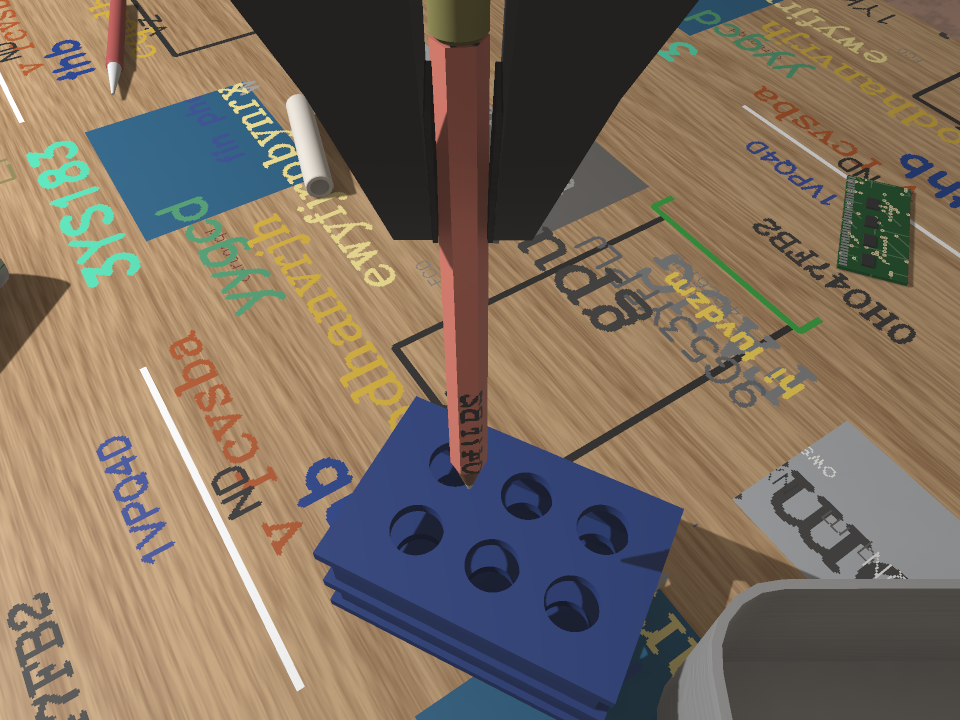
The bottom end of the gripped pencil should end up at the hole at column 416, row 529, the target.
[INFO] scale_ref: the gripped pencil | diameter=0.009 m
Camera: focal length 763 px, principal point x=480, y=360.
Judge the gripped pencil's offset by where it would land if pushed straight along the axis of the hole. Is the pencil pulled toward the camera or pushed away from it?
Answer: pulled
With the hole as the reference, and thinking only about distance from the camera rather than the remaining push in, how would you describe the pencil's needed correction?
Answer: Further from the camera
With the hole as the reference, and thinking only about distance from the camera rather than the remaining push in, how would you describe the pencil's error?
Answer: Closer to the camera than the target
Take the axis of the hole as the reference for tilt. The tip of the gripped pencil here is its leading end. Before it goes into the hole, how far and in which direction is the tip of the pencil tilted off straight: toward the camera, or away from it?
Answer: 6° toward the camera
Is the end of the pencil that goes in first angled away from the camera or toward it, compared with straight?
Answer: toward
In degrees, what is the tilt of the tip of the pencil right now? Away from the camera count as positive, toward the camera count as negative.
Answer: -6°
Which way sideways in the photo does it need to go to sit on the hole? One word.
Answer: left
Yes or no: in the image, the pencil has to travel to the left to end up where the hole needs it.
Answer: Yes
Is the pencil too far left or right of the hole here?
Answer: right
